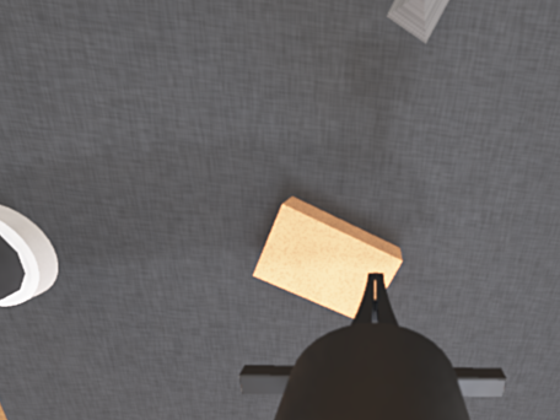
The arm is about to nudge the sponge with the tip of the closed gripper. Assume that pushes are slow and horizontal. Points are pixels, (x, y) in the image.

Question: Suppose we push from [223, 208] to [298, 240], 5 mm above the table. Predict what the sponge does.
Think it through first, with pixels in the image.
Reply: In the image, it goes mostly right.
The center of mass is at [329, 261]. Projected to the push's height, it's at [331, 256].
The push's line passes through the center of mass.
Pushing right, through the center of mass, slides it with almost no turn.
Answer: It slides along with almost no turn.
